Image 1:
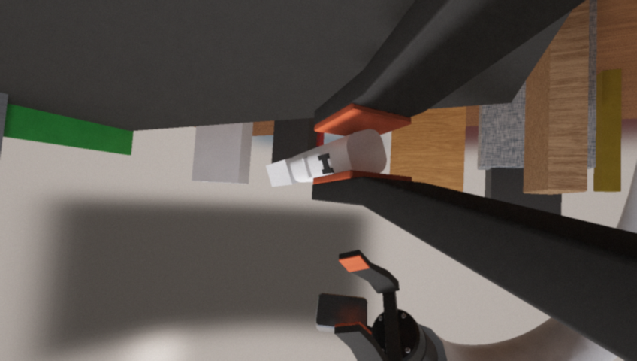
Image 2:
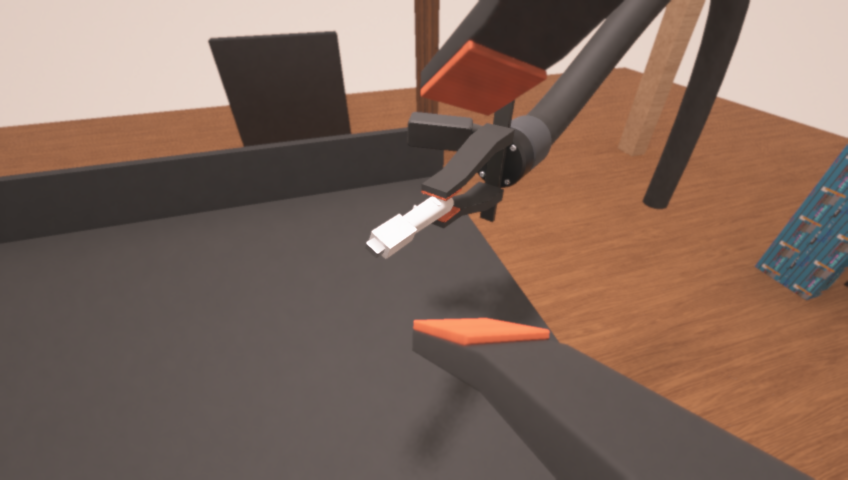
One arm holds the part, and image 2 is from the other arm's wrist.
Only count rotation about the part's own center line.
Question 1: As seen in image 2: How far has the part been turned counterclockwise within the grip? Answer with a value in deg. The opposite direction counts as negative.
-21
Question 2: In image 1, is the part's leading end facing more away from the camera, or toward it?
away
